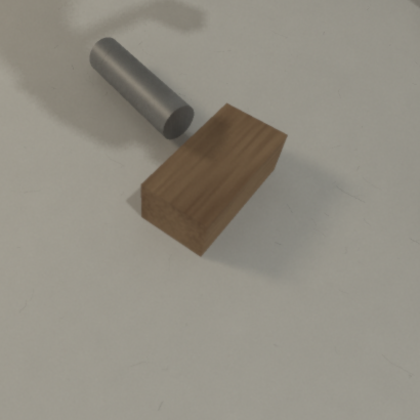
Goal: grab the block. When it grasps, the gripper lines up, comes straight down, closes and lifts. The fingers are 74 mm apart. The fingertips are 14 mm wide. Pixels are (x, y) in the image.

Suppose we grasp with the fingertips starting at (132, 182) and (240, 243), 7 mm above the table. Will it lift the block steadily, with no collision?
Yes
